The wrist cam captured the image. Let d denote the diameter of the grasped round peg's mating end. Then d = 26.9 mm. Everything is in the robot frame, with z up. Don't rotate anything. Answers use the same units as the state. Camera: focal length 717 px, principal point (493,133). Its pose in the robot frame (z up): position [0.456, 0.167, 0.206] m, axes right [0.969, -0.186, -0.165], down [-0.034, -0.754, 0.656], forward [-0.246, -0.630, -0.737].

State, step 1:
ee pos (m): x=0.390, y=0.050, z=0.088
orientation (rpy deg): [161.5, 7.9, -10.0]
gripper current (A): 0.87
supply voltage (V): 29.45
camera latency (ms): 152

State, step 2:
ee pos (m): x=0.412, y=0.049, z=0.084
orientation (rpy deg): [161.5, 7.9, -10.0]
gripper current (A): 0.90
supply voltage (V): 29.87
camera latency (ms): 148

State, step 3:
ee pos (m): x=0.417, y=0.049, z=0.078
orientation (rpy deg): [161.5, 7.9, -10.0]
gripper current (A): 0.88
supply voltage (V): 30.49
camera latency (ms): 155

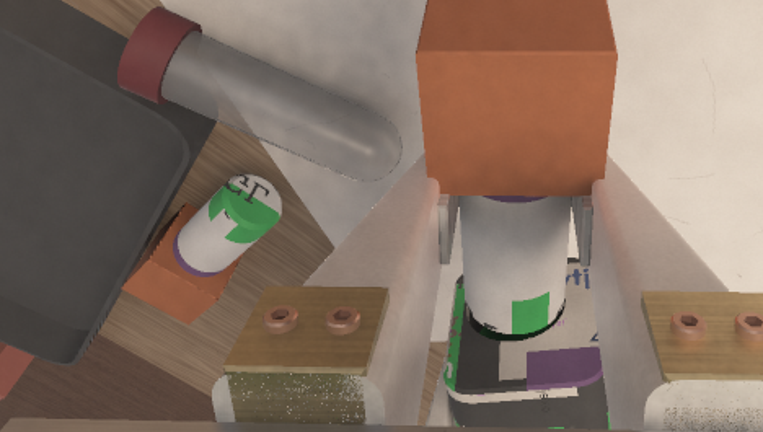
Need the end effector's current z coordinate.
0.078 m

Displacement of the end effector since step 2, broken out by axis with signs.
x=0.005, y=0.000, z=-0.006

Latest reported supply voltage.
30.49 V
